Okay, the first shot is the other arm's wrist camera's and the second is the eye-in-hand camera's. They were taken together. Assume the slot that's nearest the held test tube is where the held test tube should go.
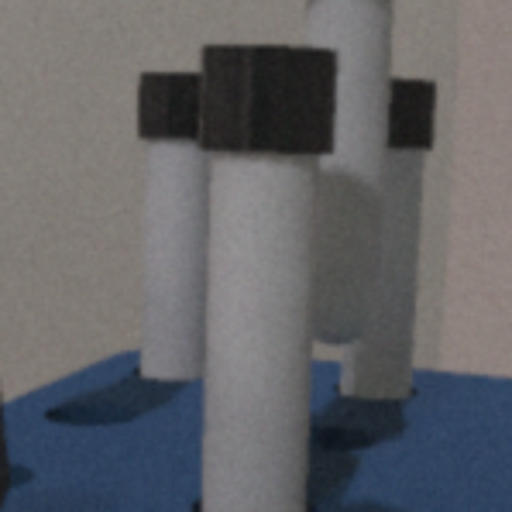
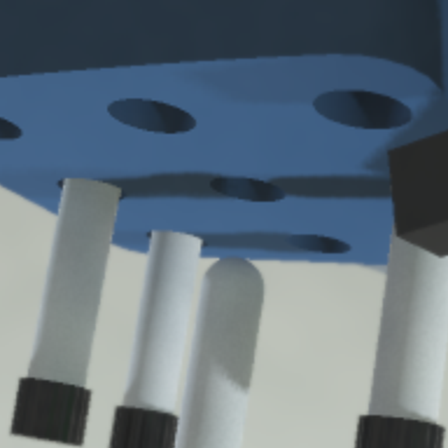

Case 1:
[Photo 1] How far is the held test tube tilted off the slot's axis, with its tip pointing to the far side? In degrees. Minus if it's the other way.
0
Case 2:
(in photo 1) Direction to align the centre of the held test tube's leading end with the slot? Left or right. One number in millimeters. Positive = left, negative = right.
0
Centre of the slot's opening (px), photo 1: [326, 438]
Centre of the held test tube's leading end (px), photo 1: [334, 344]
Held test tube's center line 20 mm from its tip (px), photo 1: [340, 201]
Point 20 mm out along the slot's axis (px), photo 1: [332, 299]
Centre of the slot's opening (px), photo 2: [247, 189]
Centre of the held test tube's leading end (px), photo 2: [237, 258]
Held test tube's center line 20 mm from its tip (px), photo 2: [220, 363]
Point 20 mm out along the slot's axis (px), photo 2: [231, 291]
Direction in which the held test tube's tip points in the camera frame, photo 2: [0.15, -0.97, 0.17]
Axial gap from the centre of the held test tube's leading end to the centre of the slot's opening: 14 mm
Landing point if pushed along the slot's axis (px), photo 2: [248, 188]
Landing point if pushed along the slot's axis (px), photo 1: [329, 439]
